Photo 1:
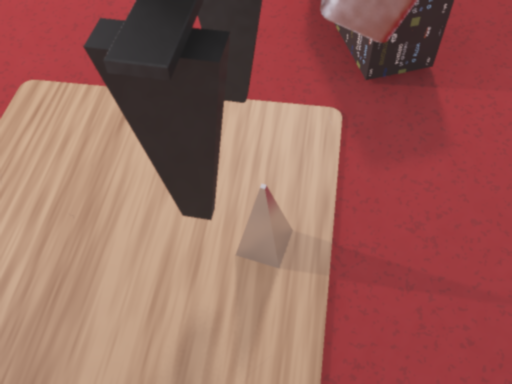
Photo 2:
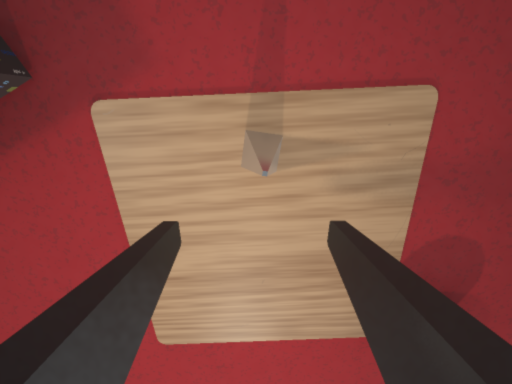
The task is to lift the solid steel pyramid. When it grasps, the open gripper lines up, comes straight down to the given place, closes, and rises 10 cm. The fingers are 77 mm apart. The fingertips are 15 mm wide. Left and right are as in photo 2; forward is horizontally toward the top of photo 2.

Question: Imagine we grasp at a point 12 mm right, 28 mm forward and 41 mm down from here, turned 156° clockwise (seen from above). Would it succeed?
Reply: Yes.
